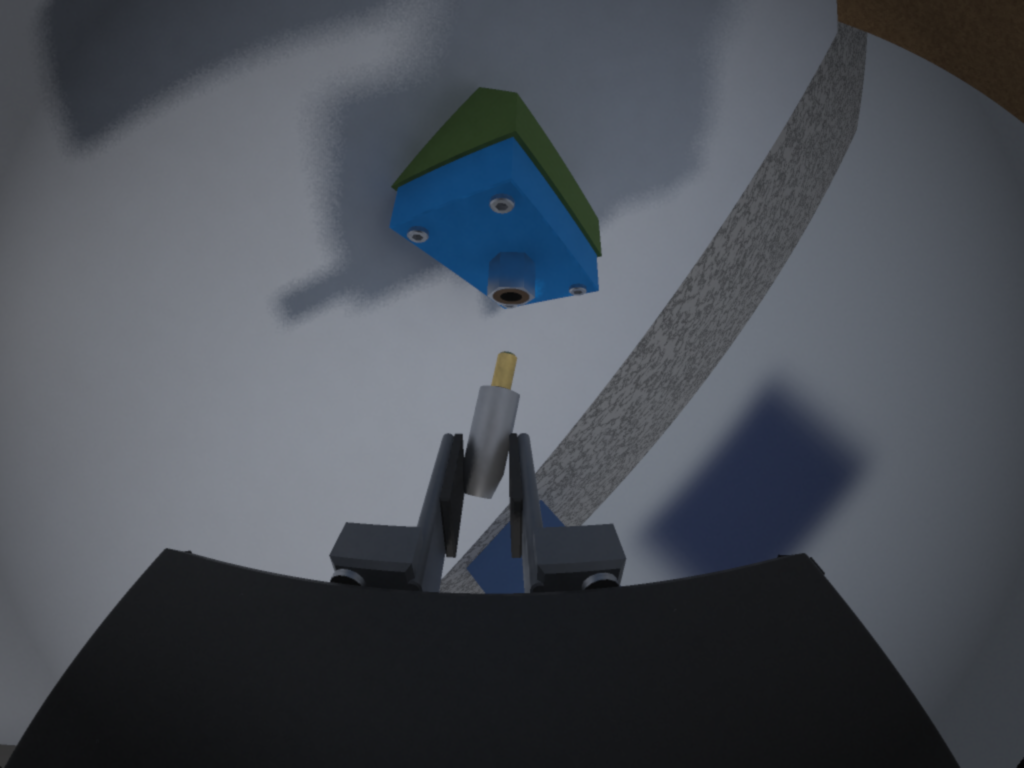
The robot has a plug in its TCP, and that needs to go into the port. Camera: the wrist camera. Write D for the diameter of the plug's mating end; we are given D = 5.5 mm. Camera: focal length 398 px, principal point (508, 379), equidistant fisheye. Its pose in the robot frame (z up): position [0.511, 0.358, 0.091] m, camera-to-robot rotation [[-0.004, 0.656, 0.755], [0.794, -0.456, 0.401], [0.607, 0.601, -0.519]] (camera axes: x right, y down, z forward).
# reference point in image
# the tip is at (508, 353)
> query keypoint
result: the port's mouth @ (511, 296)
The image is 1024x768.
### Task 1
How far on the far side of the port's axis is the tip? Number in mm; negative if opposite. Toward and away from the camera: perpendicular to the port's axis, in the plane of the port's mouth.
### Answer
6
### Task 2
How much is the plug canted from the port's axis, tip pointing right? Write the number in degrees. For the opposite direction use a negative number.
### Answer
10
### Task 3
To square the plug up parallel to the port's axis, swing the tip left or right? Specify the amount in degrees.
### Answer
10° left
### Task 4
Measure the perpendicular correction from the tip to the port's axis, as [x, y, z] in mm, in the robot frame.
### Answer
[-5.2, -1.4, 2.3]
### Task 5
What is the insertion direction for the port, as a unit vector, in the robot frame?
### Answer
[-0.45, 0.57, -0.69]
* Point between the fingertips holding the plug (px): (486, 459)
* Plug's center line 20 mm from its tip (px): (493, 424)
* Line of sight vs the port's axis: 64°
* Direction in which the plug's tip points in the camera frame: [0.20, -0.95, 0.25]
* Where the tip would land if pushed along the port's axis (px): (509, 305)
